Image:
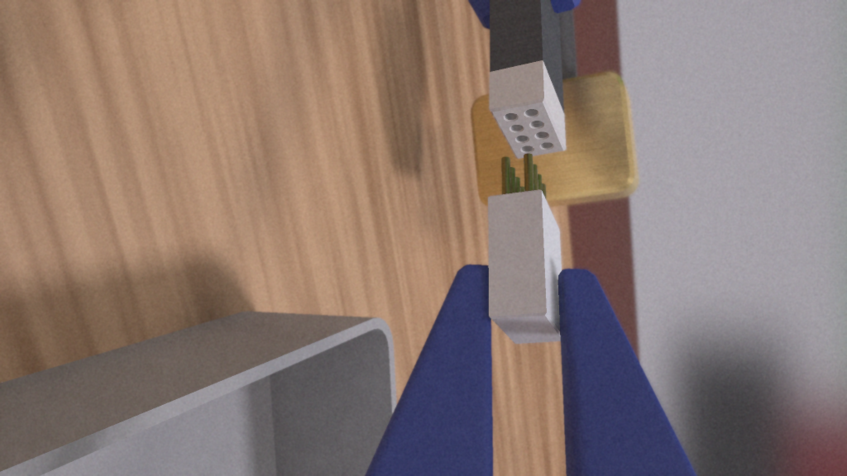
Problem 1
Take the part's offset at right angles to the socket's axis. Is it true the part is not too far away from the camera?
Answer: Yes
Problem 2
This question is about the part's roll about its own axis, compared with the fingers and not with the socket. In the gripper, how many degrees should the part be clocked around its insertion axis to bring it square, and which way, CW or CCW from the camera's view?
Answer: 23° CW
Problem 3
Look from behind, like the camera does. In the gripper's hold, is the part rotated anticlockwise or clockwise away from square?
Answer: It's rotated anticlockwise by 23 degrees.
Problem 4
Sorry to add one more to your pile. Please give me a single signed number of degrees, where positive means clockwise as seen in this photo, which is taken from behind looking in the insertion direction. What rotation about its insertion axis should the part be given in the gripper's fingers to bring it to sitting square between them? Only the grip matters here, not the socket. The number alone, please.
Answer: 23
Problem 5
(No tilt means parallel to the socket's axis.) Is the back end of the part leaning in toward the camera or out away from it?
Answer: away
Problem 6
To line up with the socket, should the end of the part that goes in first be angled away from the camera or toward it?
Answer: away
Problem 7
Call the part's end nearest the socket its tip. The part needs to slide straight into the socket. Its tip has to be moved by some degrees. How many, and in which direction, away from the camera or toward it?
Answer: 3 degrees, away from the camera.
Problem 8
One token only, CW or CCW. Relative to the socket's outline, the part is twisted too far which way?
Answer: CW
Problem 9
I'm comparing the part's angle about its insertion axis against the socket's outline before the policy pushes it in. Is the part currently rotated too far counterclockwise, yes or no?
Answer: No.
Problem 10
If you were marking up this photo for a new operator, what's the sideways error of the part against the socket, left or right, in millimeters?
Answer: Left, 1.0 mm
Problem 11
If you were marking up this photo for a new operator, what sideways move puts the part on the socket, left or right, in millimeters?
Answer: Right, 1.0 mm
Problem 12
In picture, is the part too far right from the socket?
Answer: No
